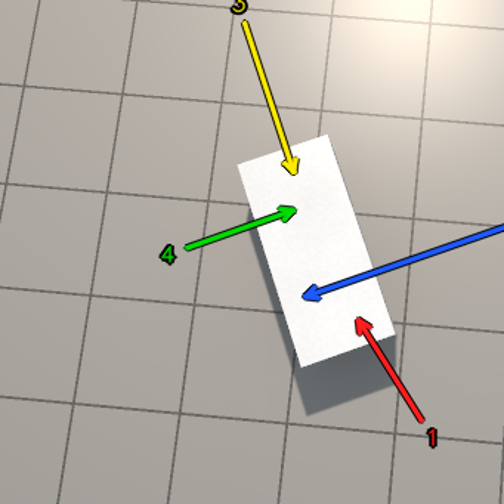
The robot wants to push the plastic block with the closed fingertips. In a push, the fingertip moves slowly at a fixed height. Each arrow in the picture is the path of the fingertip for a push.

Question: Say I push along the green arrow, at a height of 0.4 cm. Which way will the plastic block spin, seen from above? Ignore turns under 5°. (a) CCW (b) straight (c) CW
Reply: c
